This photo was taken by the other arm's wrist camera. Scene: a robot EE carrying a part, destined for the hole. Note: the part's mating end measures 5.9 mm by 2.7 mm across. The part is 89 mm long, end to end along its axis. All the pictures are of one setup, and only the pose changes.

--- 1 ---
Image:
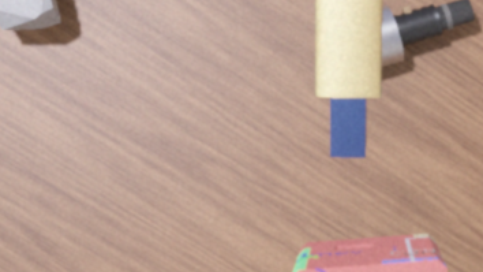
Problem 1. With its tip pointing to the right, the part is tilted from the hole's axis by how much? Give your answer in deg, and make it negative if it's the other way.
-5
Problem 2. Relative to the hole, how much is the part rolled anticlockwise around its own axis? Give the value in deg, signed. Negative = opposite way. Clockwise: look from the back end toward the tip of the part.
0
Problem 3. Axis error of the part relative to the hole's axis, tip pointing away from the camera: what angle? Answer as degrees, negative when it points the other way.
5
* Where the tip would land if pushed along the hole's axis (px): [354, 241]

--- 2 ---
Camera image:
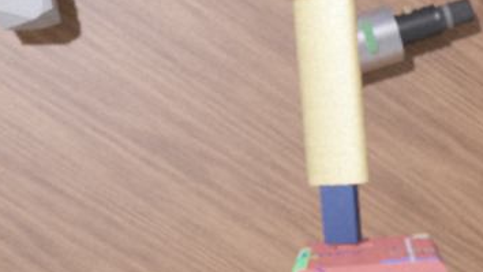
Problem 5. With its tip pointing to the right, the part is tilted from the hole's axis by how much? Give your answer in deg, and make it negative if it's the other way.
0
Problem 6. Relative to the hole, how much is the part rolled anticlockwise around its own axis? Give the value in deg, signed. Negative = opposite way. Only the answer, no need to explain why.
-21
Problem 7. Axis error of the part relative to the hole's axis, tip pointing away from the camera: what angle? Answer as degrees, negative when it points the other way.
-2
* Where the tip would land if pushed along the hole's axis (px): [343, 244]

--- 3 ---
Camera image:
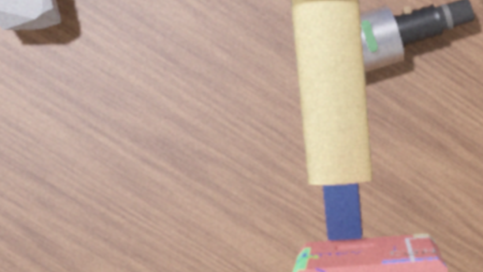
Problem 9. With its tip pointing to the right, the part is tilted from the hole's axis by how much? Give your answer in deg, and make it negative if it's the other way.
0
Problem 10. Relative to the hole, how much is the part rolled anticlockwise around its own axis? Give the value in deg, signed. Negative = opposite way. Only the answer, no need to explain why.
-4
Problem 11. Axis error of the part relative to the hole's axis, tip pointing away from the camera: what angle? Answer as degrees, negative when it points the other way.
9
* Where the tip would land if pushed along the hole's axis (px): [345, 241]

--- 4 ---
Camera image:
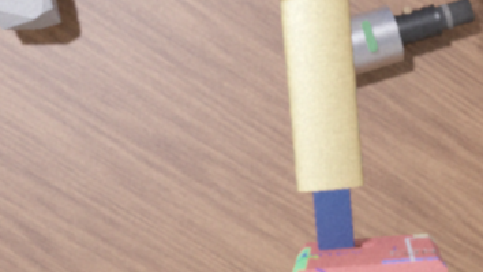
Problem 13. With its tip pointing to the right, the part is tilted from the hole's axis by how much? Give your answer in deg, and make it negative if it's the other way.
0
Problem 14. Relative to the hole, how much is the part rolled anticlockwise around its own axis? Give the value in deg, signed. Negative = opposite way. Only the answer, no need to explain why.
6
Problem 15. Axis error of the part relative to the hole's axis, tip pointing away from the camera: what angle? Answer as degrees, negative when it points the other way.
1
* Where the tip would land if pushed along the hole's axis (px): [336, 249]

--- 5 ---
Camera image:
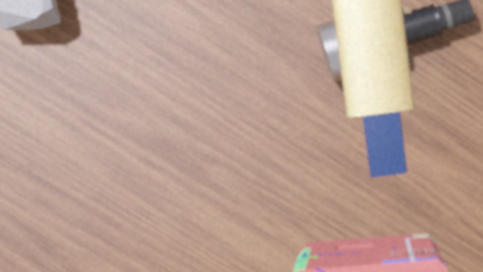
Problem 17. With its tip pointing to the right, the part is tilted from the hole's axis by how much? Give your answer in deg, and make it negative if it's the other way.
3
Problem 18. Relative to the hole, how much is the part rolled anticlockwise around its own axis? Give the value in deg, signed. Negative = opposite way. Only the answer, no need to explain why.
1
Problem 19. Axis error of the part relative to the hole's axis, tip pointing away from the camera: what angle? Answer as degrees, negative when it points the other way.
0
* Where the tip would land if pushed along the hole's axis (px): [393, 247]
